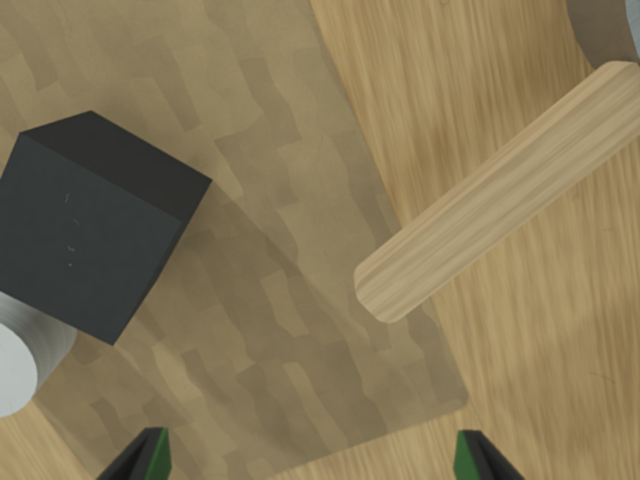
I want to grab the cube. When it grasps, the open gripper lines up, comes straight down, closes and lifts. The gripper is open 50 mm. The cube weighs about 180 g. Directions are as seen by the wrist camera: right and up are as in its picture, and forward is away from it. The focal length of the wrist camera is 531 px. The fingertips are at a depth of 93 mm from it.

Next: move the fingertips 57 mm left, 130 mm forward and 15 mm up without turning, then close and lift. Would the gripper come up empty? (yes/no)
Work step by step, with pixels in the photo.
Open fingertips: (121, 291) and (240, 292)
Their height above the table: 30 mm
Way in: a finger hits the cube at (92, 314).
Answer: yes

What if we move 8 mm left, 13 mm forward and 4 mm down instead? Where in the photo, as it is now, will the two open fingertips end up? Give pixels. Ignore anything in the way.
(150, 441) and (400, 443)
